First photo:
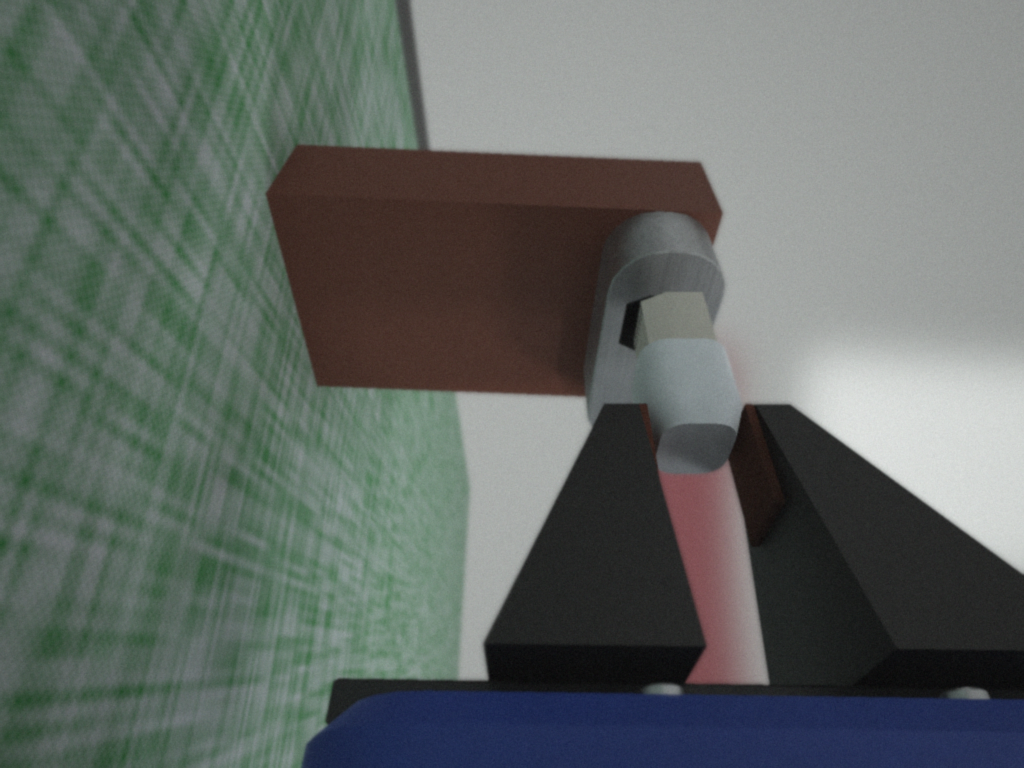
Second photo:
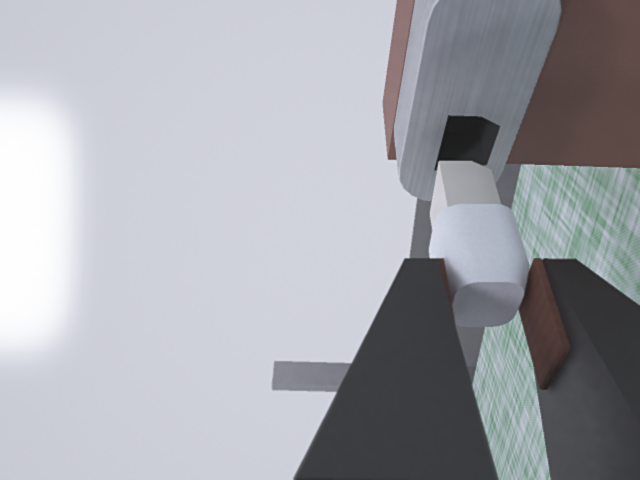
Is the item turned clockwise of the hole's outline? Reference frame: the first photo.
No.

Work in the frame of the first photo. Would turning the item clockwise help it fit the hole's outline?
Yes.

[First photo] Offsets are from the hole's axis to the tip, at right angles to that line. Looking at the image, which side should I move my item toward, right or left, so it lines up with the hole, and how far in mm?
Left, 4.0 mm

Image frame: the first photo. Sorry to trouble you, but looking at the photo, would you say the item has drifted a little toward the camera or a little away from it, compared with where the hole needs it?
toward

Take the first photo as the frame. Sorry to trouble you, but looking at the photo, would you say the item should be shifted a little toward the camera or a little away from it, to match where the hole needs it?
away

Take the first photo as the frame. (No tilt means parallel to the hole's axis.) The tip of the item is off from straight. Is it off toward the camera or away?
toward
